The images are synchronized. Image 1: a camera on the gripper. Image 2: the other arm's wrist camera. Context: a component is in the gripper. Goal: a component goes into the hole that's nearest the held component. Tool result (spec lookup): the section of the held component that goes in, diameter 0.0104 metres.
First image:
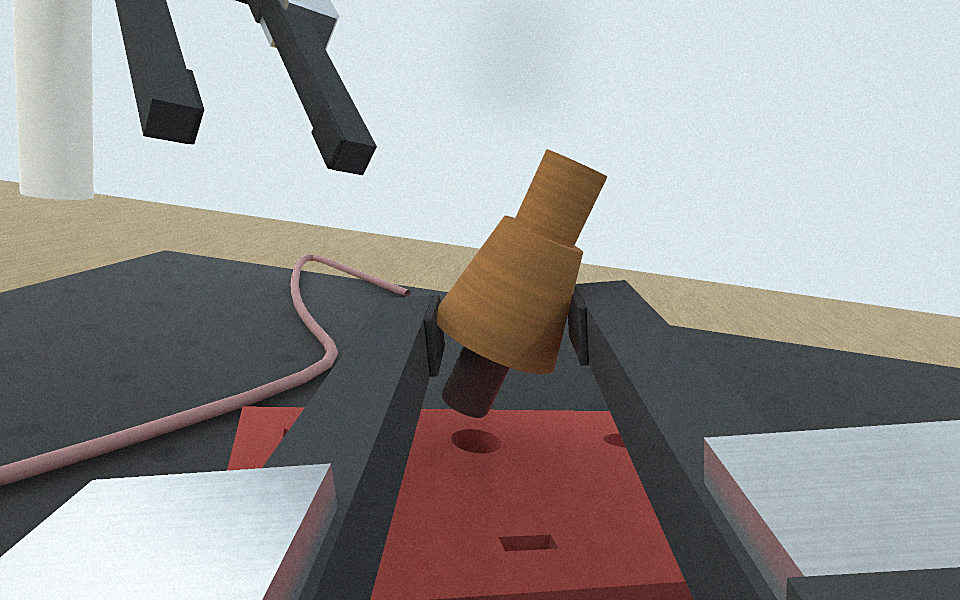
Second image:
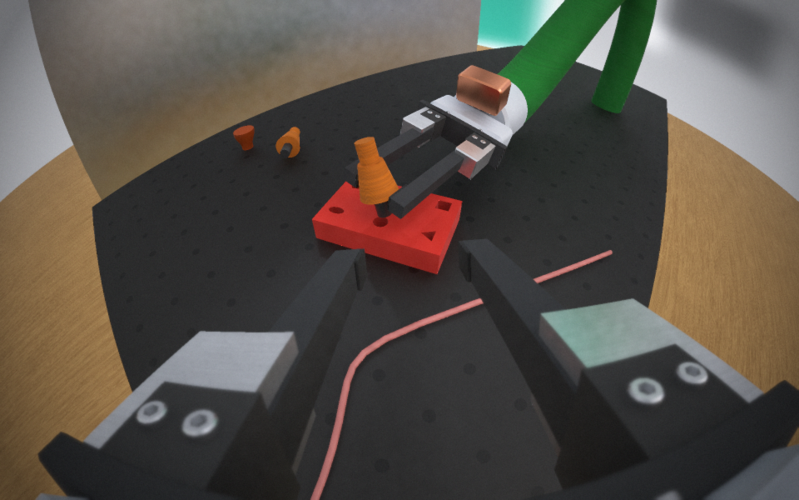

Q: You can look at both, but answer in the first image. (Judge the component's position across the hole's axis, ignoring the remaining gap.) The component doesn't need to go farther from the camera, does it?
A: Yes, it does.

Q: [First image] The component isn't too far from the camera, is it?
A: No, it isn't.

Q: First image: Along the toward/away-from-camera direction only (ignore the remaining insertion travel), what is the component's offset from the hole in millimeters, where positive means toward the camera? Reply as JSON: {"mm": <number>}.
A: {"mm": 1}

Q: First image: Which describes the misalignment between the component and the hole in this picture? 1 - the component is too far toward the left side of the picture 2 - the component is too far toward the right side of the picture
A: 1

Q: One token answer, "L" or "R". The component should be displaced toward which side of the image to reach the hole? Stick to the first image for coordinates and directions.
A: R

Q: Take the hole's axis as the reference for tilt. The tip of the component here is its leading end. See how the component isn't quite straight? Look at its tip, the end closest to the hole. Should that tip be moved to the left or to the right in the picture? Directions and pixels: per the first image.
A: Right

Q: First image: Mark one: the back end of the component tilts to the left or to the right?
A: right
